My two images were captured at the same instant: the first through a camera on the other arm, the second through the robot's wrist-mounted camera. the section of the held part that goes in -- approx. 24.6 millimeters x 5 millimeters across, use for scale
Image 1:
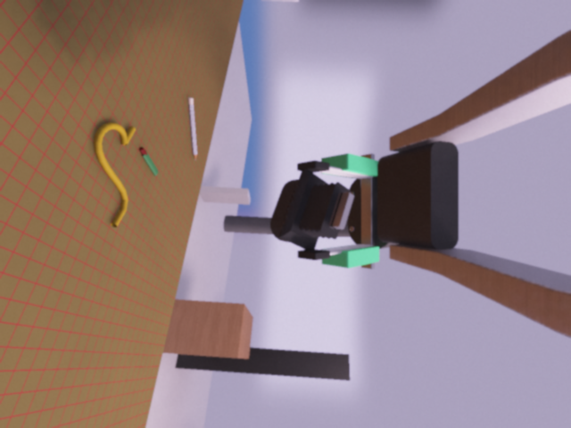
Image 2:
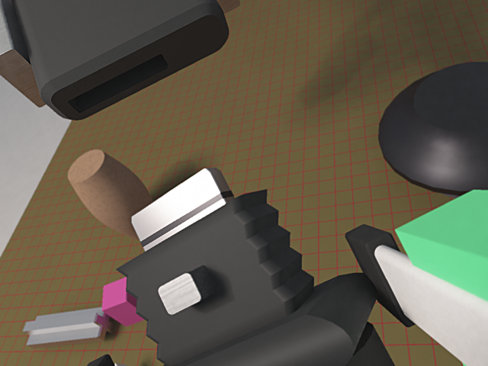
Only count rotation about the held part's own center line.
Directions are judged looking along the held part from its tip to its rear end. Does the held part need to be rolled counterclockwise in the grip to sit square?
yes
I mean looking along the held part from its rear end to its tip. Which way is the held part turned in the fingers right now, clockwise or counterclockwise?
counterclockwise
